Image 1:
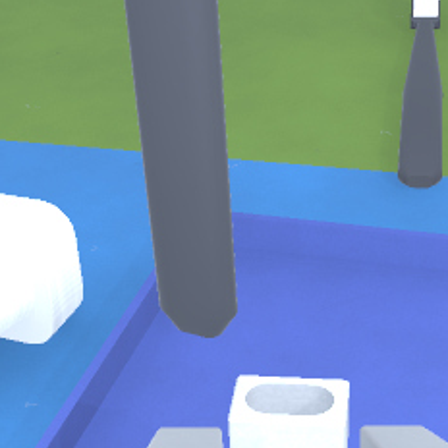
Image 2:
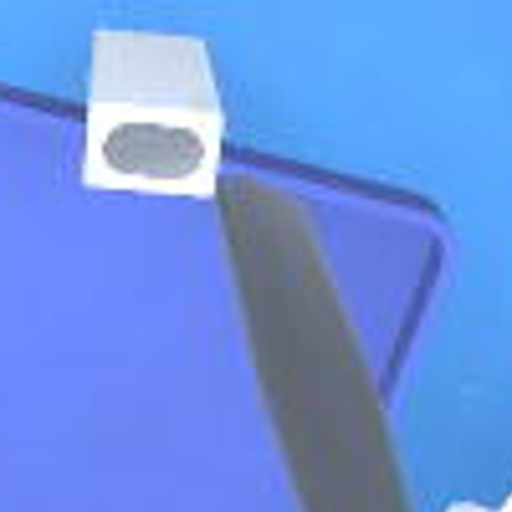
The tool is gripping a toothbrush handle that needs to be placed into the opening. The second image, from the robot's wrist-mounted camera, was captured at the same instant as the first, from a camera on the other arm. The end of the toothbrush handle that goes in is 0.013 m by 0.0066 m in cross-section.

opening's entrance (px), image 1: [289, 399]
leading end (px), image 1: [200, 327]
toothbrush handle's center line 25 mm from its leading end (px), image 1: [187, 185]
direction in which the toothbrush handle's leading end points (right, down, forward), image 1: [0.08, 0.78, 0.62]
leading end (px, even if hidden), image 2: [258, 199]
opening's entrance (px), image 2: [153, 151]
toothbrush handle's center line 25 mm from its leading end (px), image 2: [279, 265]
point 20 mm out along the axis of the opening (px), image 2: [157, 195]
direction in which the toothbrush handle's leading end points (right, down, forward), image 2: [0.02, -0.44, 0.90]
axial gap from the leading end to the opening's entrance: 12.0 mm
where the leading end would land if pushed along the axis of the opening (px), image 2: [251, 172]
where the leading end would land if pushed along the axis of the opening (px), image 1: [204, 388]
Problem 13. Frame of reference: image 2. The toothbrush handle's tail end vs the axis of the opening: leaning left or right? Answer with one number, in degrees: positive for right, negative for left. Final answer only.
+1
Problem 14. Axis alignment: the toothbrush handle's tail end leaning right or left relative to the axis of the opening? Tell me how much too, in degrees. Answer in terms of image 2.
1 deg right
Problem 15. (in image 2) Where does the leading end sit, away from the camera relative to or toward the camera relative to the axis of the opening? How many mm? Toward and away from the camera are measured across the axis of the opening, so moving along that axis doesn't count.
5.9 mm away
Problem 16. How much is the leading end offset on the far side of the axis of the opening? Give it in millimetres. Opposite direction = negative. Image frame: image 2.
+5.9
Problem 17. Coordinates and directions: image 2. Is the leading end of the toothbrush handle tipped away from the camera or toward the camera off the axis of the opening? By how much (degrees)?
0 deg
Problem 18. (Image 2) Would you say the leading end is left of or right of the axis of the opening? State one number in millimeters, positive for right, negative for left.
+12.9
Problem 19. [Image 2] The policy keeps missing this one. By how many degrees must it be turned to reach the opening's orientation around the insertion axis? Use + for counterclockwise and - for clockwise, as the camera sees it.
20°
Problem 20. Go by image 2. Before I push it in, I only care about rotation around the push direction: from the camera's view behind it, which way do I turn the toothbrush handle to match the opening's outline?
Counterclockwise
